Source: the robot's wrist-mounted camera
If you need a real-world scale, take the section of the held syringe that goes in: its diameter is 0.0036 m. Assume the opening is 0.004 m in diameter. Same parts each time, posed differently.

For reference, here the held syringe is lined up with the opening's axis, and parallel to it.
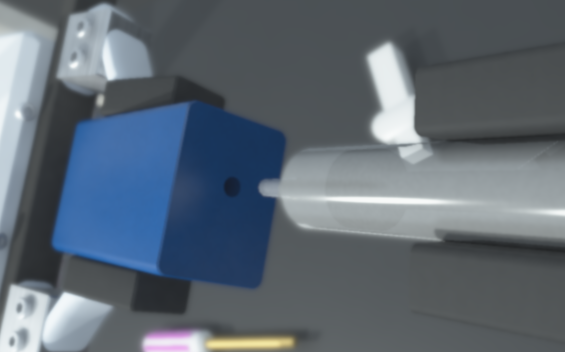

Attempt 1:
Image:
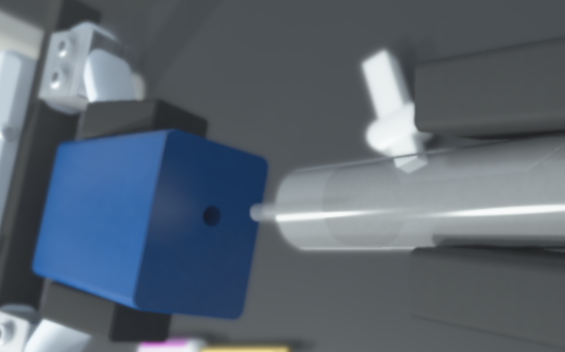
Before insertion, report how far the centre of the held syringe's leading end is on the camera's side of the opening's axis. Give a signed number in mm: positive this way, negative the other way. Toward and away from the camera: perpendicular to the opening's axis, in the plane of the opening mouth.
-2.5
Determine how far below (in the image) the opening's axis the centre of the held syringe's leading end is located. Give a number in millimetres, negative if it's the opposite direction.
-1.3
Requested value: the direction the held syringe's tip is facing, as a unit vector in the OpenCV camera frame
[-0.66, 0.07, 0.75]

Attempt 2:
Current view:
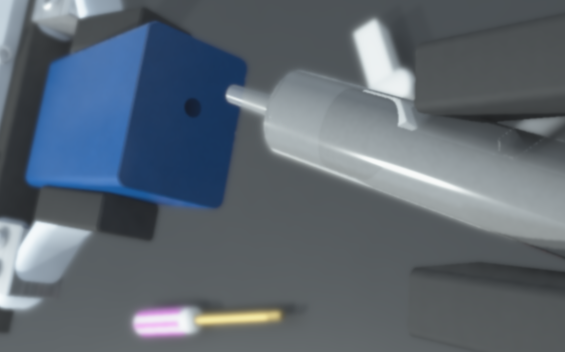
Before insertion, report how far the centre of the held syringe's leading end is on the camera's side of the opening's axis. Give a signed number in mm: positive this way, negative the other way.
6.6
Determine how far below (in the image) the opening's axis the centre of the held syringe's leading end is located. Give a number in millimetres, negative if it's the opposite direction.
-1.3
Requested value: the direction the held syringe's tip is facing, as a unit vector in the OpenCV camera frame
[-0.77, -0.33, 0.55]
